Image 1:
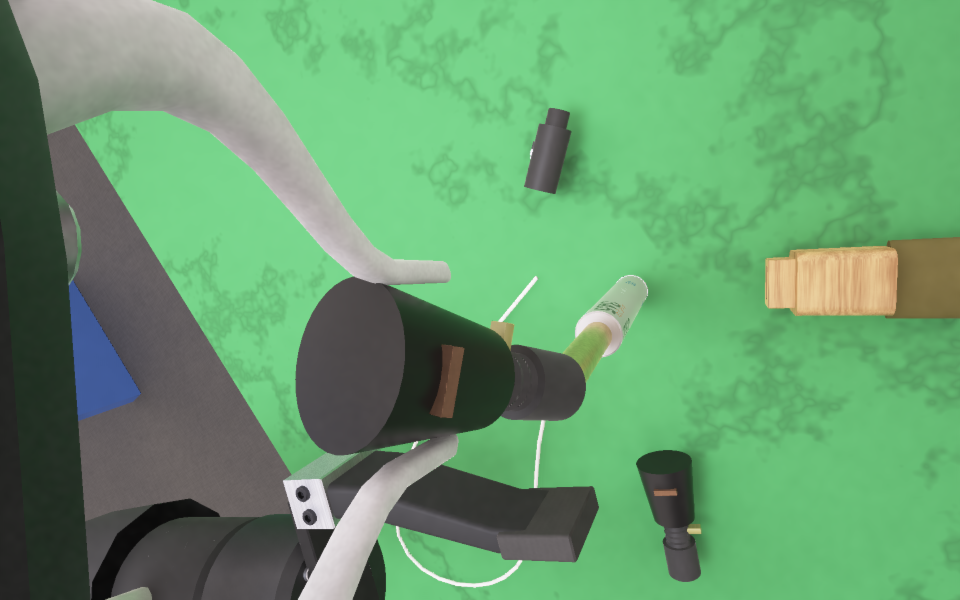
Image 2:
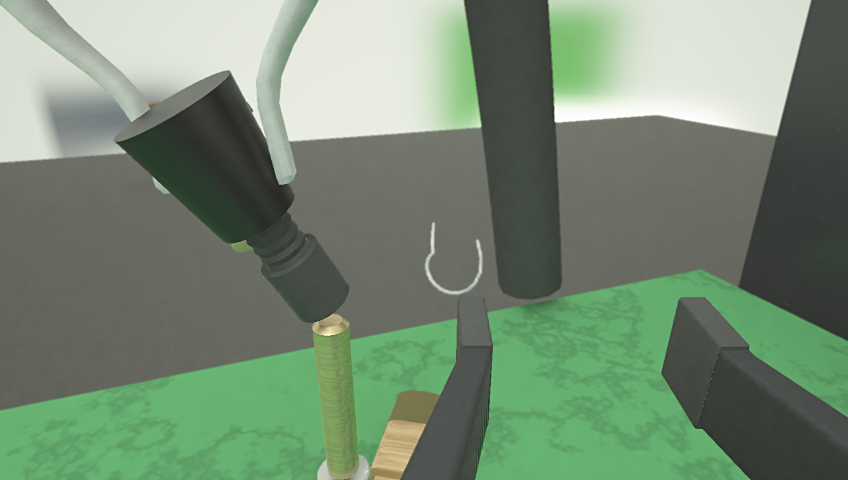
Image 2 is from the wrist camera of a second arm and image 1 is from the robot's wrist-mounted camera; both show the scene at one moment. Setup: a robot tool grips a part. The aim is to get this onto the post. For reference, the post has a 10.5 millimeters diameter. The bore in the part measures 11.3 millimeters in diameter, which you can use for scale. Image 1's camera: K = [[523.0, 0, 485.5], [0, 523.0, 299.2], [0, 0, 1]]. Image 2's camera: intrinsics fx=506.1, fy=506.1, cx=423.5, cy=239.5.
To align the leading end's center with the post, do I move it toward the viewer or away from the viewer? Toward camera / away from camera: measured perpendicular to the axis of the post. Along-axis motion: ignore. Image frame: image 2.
toward
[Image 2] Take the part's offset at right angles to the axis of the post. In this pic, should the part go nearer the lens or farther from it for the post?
Nearer
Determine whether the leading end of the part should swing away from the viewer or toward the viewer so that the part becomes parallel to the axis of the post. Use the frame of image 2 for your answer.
toward
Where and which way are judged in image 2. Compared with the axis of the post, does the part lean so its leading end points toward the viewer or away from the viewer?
away
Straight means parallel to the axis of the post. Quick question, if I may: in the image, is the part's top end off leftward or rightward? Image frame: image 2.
It is off 26° leftward.
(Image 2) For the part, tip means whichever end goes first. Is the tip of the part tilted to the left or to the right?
The tip is tilted to the right.
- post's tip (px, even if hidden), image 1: (560, 385)
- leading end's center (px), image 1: (556, 386)
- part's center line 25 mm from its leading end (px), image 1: (495, 379)
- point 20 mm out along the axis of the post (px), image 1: (539, 413)
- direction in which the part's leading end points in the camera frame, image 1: [0.63, 0.18, 0.75]
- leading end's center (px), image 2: (323, 300)
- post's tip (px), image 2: (330, 320)
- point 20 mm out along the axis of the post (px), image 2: (324, 257)
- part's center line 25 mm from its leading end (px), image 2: (274, 236)
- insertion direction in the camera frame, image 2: [0.01, 0.93, 0.38]
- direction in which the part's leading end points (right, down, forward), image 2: [0.41, 0.74, 0.54]
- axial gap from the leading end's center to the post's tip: 5.9 mm
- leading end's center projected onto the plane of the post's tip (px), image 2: (325, 318)
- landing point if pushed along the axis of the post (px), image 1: (562, 379)
